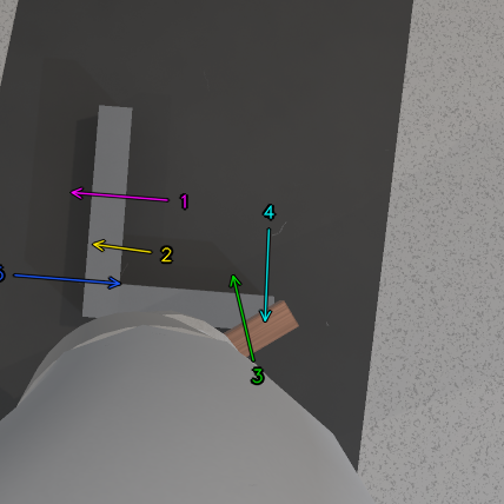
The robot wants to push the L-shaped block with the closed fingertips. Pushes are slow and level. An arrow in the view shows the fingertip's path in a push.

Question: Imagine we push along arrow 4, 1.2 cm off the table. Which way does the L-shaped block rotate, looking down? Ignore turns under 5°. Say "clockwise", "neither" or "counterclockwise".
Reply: clockwise

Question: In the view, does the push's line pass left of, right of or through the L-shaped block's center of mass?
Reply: Right of it

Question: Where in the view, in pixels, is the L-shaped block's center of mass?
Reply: (142, 251)

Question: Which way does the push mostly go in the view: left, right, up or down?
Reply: down

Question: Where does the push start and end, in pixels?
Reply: From (268, 229) to (265, 320)
